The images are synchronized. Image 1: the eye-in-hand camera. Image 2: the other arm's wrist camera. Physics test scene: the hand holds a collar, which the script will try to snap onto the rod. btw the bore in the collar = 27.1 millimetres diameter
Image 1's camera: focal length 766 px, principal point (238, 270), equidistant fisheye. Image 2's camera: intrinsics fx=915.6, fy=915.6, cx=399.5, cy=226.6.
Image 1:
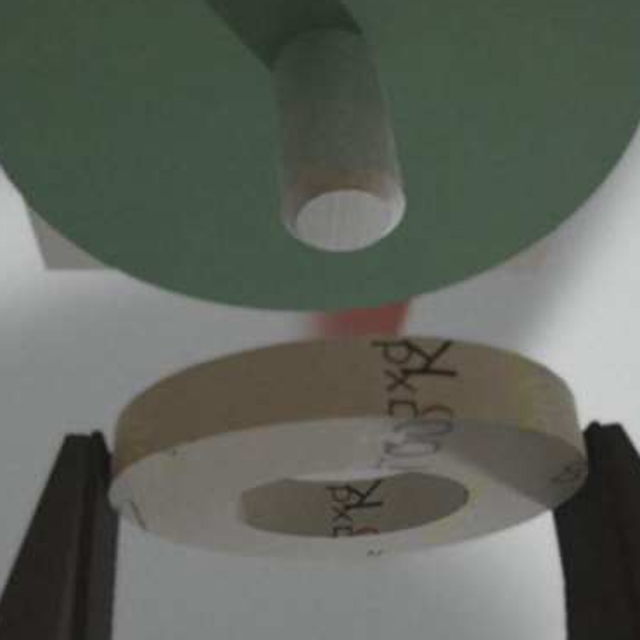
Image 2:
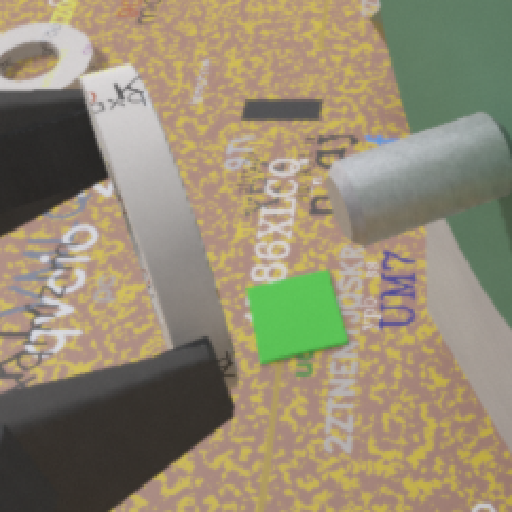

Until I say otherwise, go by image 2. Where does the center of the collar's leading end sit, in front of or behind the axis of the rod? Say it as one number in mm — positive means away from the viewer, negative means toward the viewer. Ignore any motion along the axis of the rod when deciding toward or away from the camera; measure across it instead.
-7
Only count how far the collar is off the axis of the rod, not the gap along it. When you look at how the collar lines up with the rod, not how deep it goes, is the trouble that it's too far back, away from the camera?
No
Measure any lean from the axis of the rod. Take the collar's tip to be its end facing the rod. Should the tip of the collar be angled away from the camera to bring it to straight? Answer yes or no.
no
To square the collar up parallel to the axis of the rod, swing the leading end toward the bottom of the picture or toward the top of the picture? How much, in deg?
Up, 1°
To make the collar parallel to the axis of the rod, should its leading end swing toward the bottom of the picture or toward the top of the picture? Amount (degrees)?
Up, 1°
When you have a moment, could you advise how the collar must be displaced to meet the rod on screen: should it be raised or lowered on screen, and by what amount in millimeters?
Lowered, 5 mm
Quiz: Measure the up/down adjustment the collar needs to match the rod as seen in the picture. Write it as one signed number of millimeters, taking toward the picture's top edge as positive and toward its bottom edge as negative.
-5 mm
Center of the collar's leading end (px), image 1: (346, 444)
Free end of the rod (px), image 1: (344, 222)
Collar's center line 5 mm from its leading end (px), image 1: (348, 485)
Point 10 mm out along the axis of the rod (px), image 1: (350, 287)
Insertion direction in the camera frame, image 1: [0.00, -0.81, 0.59]
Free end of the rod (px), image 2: (338, 208)
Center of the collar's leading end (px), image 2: (182, 227)
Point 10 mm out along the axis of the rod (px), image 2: (284, 227)
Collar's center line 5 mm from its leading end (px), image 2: (151, 237)
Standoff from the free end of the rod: 26 mm
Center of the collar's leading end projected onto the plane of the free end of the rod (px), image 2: (336, 175)
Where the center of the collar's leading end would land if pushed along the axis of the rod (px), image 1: (332, 262)
